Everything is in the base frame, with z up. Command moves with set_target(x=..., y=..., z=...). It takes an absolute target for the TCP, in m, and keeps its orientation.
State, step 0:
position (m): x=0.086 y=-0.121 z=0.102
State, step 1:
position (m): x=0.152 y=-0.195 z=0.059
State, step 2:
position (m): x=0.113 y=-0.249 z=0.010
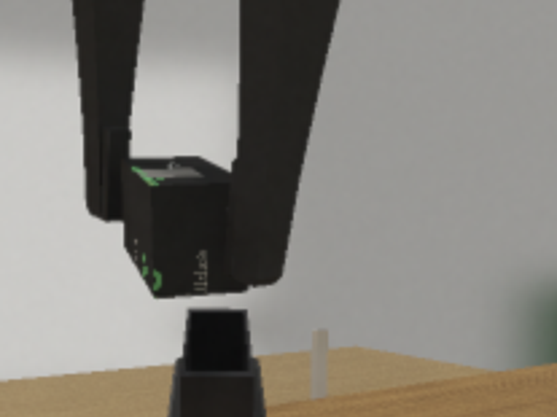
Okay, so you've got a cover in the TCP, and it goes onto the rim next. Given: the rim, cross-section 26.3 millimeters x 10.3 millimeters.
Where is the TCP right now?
x=0.113 y=-0.249 z=0.010
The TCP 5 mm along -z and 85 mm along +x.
set_target(x=0.198, y=-0.249, z=0.005)
